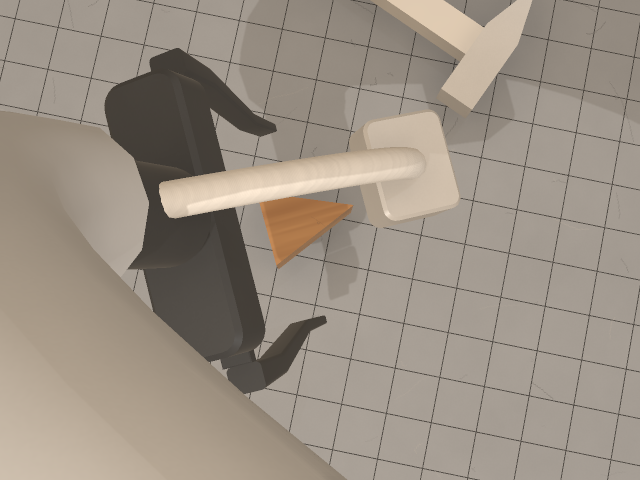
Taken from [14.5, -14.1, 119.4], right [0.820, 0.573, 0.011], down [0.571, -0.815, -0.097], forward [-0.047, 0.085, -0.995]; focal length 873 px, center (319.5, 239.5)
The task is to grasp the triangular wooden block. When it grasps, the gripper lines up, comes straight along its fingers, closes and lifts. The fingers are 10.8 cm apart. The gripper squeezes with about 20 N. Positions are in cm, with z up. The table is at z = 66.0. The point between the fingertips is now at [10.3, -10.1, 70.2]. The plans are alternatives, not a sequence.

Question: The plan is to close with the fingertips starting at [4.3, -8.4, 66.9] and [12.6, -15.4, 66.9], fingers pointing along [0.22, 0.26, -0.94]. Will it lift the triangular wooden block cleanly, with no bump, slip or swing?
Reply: No.

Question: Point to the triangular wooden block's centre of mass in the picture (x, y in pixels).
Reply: [296, 224]

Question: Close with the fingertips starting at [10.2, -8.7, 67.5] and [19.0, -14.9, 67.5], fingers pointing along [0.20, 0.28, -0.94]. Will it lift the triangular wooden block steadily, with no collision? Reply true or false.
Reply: false

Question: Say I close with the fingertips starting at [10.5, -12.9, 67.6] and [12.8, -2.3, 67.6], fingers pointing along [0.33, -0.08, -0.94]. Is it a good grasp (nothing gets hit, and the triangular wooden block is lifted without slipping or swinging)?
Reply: Yes.

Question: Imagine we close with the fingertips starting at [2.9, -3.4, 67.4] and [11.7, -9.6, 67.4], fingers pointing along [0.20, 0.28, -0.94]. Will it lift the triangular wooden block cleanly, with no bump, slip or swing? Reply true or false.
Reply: false
